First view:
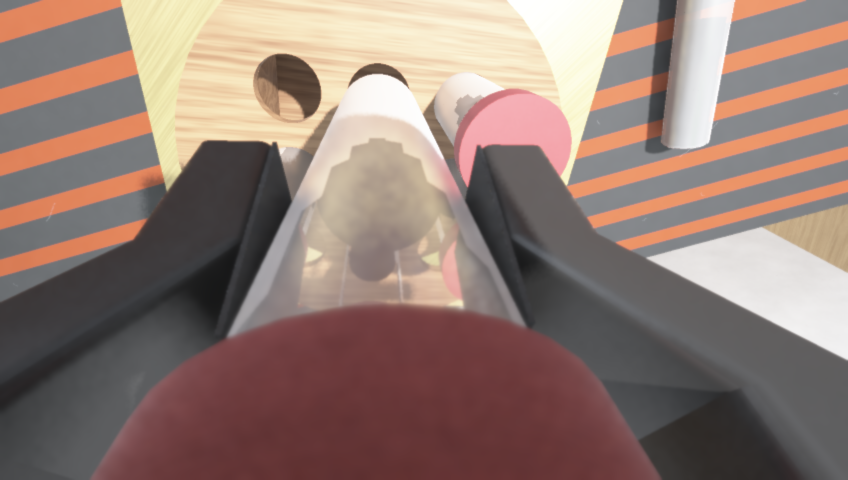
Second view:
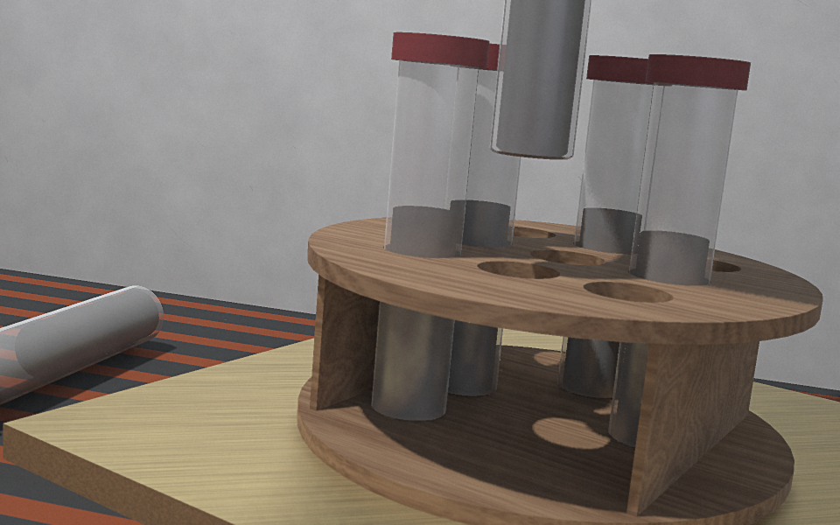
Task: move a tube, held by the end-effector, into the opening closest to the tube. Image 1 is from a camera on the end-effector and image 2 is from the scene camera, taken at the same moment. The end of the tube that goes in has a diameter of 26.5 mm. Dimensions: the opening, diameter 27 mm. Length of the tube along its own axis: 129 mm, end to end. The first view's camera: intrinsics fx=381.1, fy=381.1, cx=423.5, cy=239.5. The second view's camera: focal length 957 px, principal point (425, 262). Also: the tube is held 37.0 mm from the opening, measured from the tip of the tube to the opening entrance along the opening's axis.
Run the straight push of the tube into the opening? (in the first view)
Yes. It's lined up and straight, so guide it straight in.
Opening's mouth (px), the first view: (379, 97)
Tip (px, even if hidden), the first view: (379, 116)
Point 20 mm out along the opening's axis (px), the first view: (379, 106)
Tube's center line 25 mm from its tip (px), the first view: (379, 134)
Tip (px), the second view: (531, 155)
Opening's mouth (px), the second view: (518, 269)
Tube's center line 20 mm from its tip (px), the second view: (538, 90)
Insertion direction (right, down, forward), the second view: [-0.09, 0.98, 0.19]
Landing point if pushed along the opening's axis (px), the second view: (518, 269)
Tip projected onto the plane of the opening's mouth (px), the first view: (378, 97)
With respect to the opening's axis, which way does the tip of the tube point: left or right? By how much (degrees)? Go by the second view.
0 degrees
